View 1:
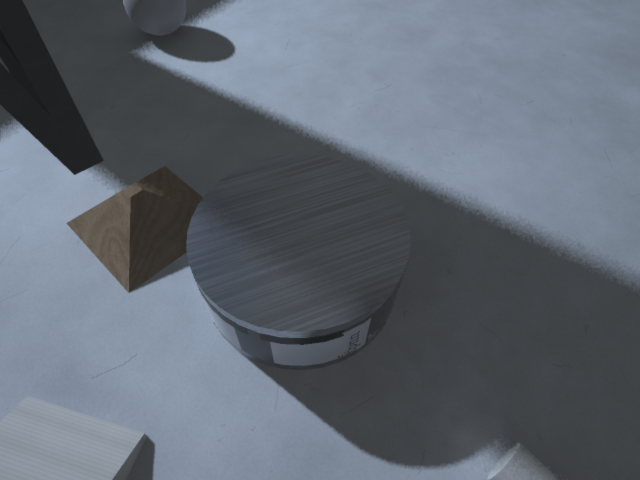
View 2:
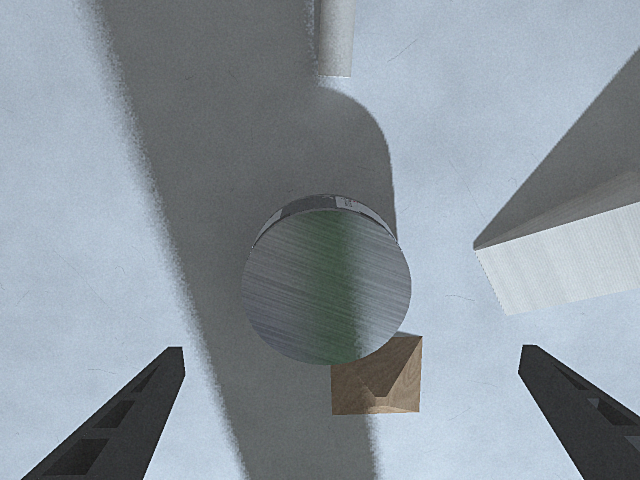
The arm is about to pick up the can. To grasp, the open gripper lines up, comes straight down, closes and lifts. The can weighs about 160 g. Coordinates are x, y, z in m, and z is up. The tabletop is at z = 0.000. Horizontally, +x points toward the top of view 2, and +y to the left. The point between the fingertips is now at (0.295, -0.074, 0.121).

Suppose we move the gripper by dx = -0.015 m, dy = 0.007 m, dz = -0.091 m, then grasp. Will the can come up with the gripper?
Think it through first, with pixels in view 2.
Open fingertips: (224, 280) and (422, 279)
Their height above the table: 0.030 m
Way in: clear.
The fingers overlap it by 0.005 m from their tips.
Width at the pads: 0.084 m
Once gripped, the pads press on it head-on.
Weight: about 160 g
Center of mass: (325, 278), 0.004 m horizontally from the middle of where it's gripped
The pads can hold that.
Answer: Yes.

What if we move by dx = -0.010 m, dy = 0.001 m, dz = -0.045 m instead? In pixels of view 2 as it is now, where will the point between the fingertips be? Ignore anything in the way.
(340, 316)

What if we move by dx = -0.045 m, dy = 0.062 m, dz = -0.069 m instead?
(211, 356)

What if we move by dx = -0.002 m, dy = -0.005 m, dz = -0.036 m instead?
(358, 307)

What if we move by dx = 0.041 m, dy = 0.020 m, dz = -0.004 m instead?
(281, 224)
